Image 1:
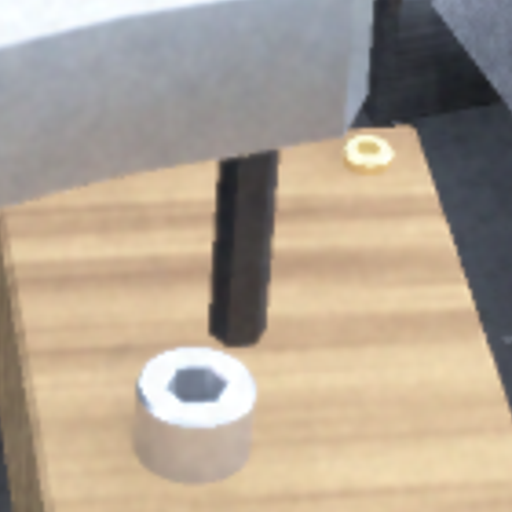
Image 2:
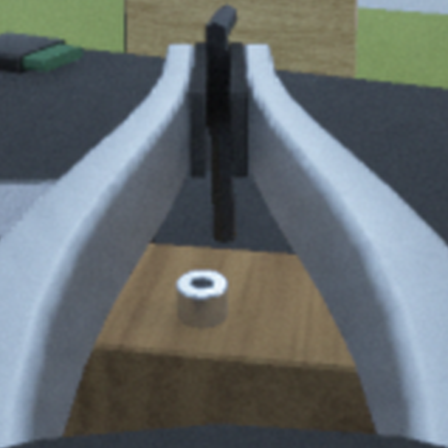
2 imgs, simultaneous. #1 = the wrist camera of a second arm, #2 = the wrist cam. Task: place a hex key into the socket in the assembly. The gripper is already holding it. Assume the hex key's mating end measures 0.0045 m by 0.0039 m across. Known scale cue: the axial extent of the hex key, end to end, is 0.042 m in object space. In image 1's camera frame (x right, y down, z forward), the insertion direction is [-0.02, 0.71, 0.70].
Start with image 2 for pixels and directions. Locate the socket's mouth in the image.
[202, 282]
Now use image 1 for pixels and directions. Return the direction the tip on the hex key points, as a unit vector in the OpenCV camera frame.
[-0.02, 0.74, 0.68]
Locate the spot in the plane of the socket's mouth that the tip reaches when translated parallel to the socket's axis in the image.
[230, 414]
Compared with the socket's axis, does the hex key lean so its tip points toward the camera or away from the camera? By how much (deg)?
2 degrees toward
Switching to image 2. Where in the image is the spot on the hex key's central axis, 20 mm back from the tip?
[220, 135]
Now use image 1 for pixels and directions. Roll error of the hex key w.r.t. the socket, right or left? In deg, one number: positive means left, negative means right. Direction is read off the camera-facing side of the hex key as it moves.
-1
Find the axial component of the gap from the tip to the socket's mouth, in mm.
8
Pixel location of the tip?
[236, 333]
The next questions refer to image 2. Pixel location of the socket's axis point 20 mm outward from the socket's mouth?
[201, 180]
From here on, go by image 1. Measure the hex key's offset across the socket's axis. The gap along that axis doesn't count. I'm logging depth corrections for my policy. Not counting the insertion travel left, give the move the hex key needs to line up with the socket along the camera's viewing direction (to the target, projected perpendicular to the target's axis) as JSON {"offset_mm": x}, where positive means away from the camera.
{"offset_mm": 3}
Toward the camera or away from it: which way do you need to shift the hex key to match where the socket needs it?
Away
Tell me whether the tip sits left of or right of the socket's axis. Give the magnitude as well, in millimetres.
3 mm right
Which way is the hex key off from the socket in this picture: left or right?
right
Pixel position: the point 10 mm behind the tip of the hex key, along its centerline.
[244, 223]
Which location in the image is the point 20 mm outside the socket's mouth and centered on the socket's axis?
[209, 173]
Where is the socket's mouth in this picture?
[196, 383]
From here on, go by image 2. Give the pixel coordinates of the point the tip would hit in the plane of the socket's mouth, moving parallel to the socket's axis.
[224, 278]
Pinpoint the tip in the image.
[224, 238]
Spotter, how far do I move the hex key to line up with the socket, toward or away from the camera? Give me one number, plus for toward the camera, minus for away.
+1 mm
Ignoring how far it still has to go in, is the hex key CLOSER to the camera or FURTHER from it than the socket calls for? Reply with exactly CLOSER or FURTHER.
FURTHER
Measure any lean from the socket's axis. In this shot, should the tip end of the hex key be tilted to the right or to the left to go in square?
It should be tilted to the left.
